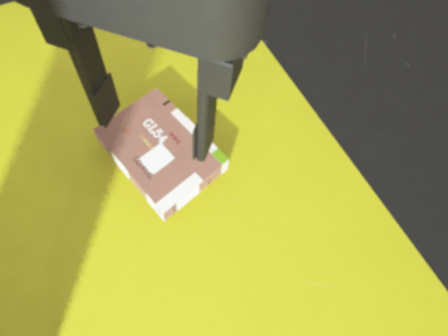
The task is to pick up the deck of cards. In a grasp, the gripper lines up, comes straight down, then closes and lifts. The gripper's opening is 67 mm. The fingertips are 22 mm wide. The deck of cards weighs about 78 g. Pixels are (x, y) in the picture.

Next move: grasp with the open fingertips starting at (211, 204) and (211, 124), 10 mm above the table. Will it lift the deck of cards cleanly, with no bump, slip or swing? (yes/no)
no
